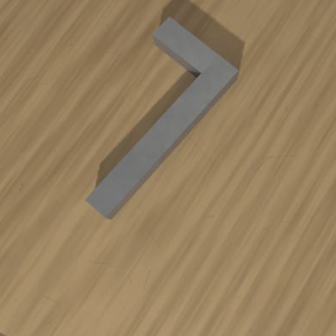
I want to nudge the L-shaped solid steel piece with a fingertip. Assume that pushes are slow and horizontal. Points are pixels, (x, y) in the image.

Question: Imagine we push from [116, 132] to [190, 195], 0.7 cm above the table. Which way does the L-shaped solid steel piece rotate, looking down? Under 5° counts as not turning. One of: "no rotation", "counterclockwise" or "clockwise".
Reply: counterclockwise
